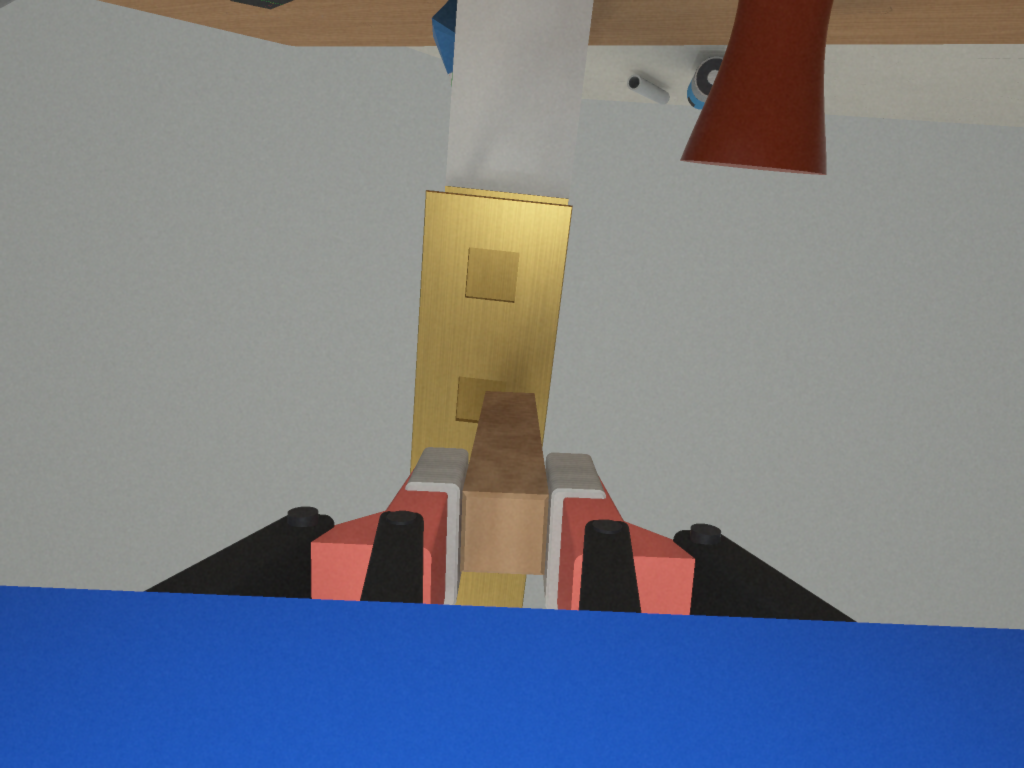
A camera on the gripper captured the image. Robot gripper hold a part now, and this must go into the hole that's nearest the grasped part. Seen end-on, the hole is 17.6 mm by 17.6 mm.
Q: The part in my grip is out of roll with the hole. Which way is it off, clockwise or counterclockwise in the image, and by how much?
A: Counterclockwise, by 3.4°.

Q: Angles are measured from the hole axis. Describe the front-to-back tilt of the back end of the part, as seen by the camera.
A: Leaning toward the camera

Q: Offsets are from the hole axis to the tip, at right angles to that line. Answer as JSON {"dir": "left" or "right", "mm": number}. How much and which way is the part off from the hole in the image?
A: {"dir": "right", "mm": 11.1}

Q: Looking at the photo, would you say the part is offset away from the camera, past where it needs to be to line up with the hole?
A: No

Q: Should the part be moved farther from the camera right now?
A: Yes

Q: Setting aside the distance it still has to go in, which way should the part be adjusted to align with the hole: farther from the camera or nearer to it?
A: Farther
